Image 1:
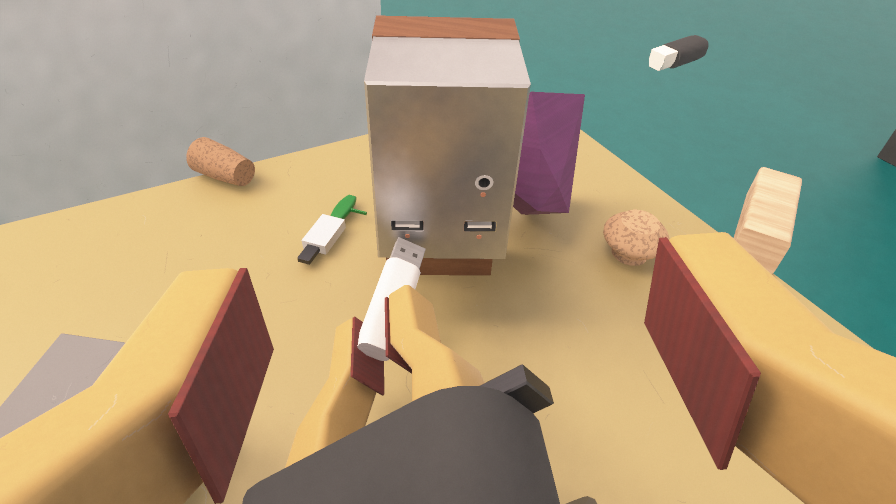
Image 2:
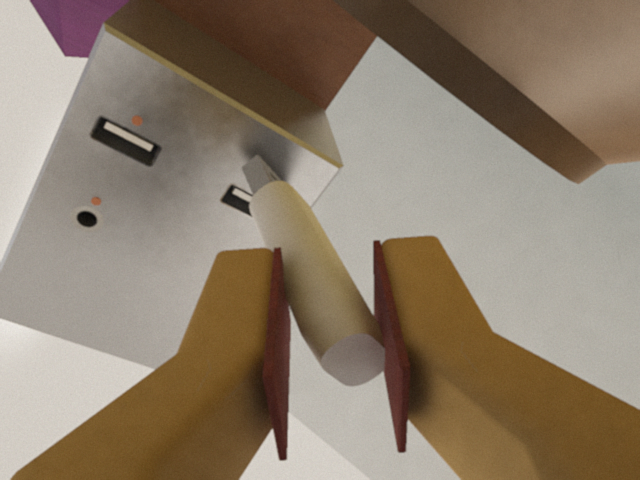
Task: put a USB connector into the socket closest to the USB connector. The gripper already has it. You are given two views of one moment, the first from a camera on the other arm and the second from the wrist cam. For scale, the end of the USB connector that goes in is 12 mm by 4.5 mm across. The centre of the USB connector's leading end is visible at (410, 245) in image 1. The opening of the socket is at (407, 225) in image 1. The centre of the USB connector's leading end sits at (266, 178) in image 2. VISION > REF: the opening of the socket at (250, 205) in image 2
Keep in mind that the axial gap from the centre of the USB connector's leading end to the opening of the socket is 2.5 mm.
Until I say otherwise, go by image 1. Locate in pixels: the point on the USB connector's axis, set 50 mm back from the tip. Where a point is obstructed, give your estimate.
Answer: (374, 349)
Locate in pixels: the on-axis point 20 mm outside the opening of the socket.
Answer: (405, 260)
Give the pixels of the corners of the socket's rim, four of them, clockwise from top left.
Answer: (390, 220), (423, 220), (423, 230), (391, 230)
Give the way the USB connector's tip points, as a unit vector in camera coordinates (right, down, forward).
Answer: [0.20, -0.72, 0.67]
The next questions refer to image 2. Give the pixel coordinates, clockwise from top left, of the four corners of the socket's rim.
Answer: (231, 183), (280, 209), (268, 225), (220, 201)
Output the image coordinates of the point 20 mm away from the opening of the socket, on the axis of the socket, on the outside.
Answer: (250, 257)
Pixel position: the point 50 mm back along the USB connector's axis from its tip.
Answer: (354, 356)
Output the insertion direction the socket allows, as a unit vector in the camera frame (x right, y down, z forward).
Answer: [-0.11, -0.57, 0.82]
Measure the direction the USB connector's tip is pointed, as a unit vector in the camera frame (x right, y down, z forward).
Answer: [-0.33, -0.59, 0.74]
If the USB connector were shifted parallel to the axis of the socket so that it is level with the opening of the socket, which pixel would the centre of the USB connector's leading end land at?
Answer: (265, 173)
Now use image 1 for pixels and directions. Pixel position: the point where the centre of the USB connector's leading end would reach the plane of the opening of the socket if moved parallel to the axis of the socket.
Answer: (410, 241)
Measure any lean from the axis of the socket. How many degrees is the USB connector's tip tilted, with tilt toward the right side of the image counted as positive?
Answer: 12.1°
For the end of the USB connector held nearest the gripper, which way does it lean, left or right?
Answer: left
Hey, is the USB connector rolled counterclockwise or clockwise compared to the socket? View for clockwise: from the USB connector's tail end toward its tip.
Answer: Clockwise
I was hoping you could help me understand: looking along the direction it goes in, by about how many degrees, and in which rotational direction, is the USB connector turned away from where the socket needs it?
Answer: 21.3° clockwise
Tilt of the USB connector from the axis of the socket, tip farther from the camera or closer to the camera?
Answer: Closer
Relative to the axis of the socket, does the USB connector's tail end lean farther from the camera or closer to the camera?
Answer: Farther
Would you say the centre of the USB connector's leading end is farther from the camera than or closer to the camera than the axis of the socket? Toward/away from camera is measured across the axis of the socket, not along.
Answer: Farther
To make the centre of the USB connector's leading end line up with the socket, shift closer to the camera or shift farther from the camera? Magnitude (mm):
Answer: Closer, 8.5 mm
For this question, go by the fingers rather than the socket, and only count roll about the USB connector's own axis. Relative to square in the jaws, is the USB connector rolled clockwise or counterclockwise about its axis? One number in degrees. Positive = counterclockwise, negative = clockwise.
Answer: +29.2
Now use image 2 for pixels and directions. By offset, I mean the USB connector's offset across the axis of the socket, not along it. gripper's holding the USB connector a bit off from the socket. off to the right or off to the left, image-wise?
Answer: to the right
